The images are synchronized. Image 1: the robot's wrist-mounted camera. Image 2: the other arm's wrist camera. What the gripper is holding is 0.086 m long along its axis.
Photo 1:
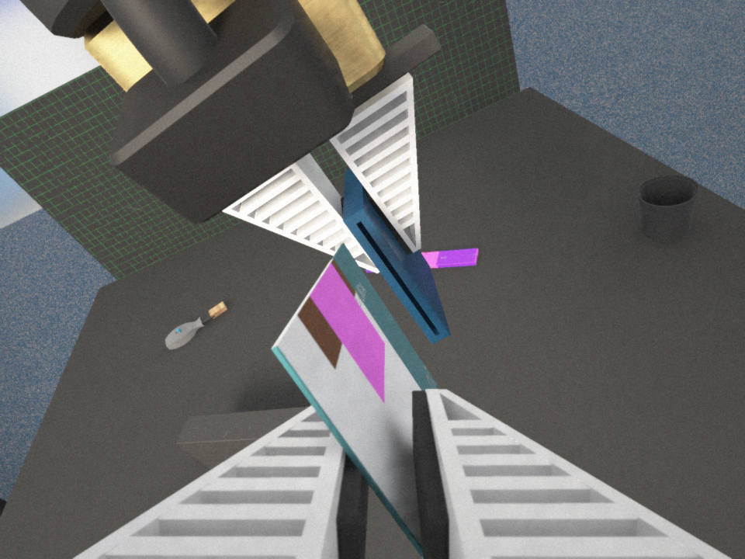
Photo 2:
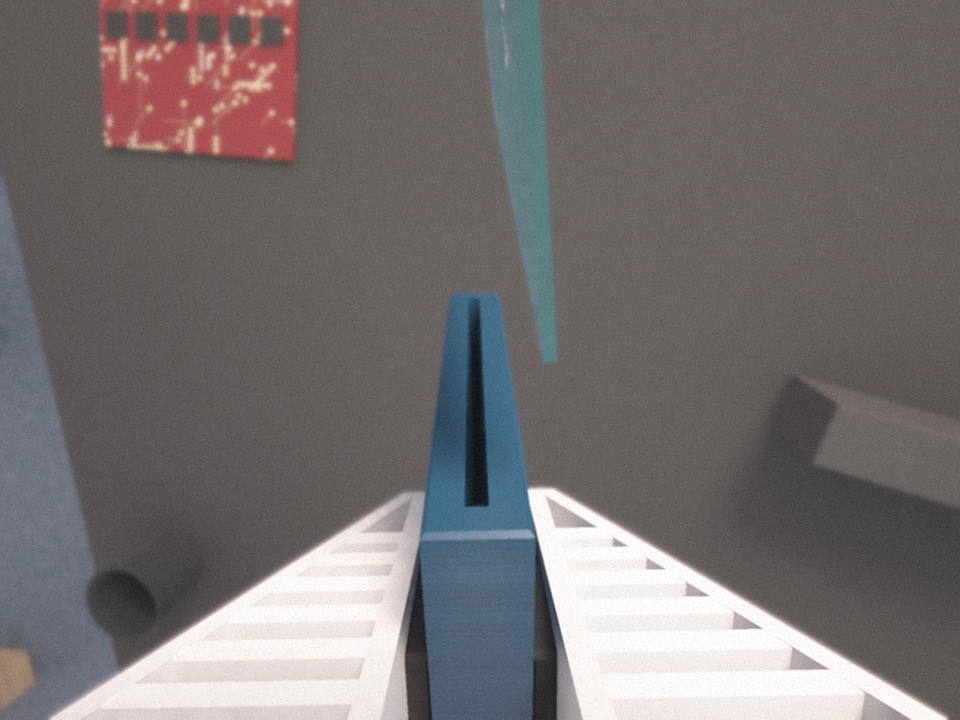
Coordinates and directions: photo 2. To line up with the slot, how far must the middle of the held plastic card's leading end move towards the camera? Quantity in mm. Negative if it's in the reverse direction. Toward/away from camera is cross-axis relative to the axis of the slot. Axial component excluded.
-2.9

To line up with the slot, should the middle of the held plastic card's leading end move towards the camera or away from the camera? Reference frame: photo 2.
away

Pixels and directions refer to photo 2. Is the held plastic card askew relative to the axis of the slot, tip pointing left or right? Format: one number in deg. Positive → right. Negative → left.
5.6

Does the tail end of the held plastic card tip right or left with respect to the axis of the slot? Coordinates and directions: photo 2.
left

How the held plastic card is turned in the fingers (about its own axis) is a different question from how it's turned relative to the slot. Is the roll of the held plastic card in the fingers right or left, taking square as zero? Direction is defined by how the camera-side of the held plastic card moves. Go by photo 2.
right

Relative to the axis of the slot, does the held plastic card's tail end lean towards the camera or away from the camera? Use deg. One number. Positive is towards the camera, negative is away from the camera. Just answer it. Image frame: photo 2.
17.2

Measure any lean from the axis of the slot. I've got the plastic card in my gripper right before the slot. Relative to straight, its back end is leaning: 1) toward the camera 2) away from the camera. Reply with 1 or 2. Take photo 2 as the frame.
1

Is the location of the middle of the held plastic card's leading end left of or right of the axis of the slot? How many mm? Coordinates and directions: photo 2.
right, 4.5 mm
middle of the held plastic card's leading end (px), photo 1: (390, 315)
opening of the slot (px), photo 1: (401, 282)
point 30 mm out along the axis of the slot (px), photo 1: (410, 335)
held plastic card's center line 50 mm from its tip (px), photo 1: (392, 388)
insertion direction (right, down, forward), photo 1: [-0.03, -0.50, 0.87]
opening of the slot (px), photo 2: (474, 364)
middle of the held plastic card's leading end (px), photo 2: (514, 193)
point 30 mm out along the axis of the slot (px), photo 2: (467, 85)
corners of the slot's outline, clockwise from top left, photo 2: (468, 299), (479, 298), (489, 502), (464, 503)
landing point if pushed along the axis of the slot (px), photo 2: (513, 373)
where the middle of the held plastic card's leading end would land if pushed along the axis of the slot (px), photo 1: (386, 282)
